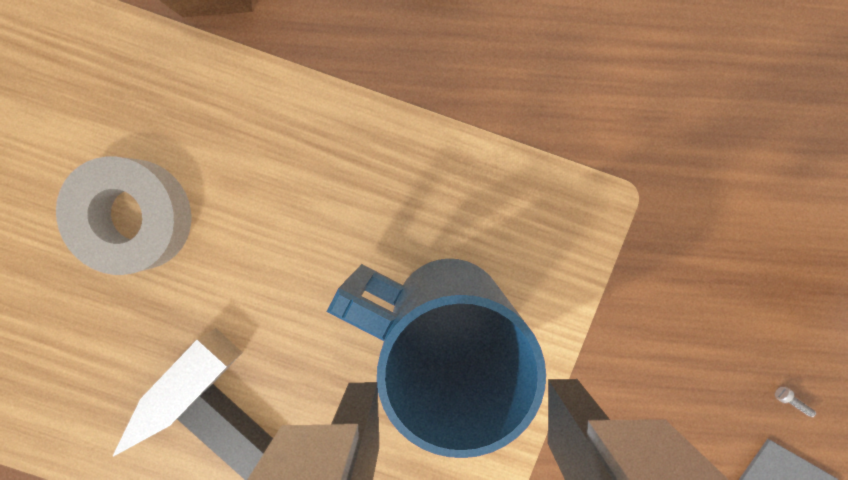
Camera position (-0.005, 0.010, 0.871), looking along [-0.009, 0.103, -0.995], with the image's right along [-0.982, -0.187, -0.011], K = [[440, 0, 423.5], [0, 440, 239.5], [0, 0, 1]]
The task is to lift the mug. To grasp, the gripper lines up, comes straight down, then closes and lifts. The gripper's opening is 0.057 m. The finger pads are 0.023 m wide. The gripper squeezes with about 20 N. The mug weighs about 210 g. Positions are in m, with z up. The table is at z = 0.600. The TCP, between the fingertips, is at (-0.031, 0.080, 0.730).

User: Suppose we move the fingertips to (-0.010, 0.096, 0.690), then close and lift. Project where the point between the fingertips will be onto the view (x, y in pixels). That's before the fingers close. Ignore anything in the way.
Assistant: (402, 394)

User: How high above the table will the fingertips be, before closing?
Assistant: 0.090 m

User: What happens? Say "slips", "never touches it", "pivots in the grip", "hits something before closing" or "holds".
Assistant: holds

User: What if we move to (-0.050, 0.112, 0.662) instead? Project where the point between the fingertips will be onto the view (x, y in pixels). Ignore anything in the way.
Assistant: (478, 412)

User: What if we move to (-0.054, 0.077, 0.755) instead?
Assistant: (553, 463)

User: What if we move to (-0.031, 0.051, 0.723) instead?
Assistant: (477, 324)

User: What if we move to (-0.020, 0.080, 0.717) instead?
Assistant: (433, 391)
